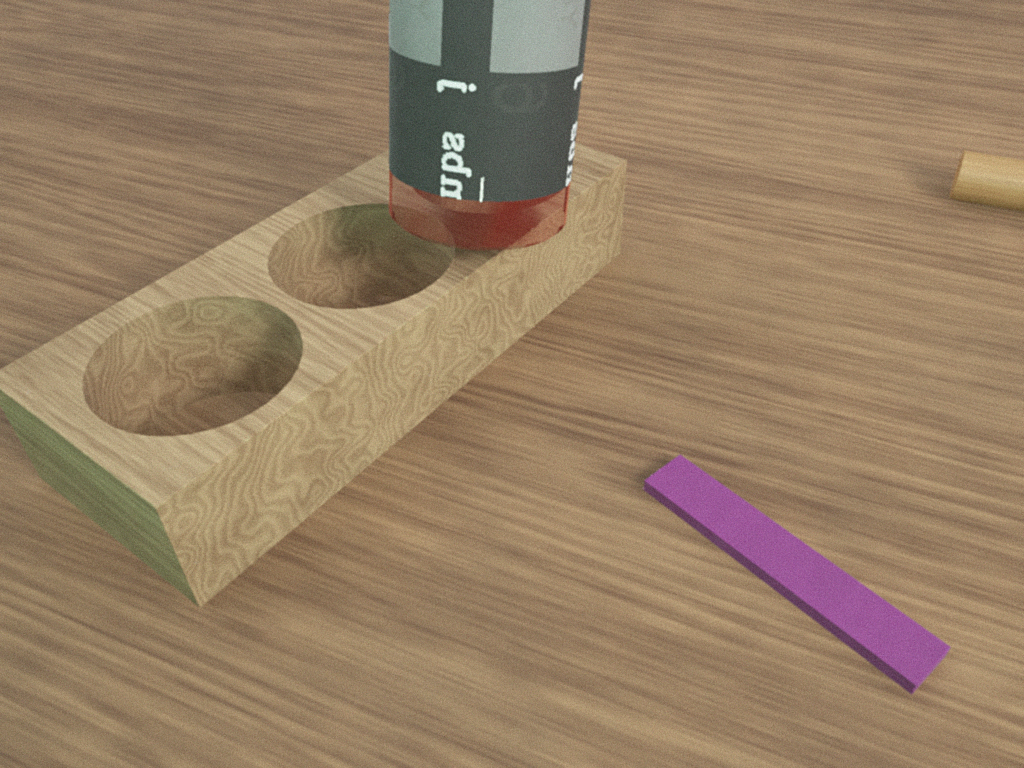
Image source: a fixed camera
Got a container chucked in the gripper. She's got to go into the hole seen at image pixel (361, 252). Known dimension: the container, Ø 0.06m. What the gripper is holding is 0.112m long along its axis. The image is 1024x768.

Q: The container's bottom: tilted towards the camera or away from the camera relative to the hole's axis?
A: towards

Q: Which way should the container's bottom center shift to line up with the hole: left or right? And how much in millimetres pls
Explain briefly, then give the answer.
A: Bottom at (477, 217), hole at (361, 252)
Gap along the axis ≈ 9.4 mm
Pushed straight in, it lands at (478, 240)
Its miss has a component of 117.6 px right
Scale that way ≈ 2.92 px/mm
Offset = 117.6 / 2.92 = 40.3 mm
So: left, 40.3 mm

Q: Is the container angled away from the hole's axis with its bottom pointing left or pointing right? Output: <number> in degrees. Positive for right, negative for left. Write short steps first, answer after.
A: Bottom at (477, 217)
50 mm back along its center line: (486, 65)
If it were straight, that would be at (470, 74)
The difference has a component of 19.0 px right
At about 3.26 px/mm, that's 19.0 / 3.26 = 5.8 mm
Its back end leans asin(5.8 / 50) = 7° that way, so its bottom points left
So: -7

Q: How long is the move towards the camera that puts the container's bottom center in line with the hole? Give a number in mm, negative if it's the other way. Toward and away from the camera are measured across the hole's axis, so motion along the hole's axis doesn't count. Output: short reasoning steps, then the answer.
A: Bottom at (477, 217), hole at (361, 252)
Gap along the axis ≈ 9.4 mm
Pushed straight in, it lands at (478, 240)
Its miss has a component of 1.0 px away from the camera
Scale that way ≈ 1.62 px/mm
Offset = 1.0 / 1.62 = 0.6 mm
So: 0.6

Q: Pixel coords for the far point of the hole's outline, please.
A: (361, 204)

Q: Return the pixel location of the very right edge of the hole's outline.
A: (454, 243)

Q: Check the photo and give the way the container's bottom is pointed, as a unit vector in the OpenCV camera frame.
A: [-0.07, 0.85, 0.52]

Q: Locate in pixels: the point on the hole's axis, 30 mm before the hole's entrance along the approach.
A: (349, 173)

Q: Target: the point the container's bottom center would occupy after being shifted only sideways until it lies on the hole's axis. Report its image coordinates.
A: (358, 228)
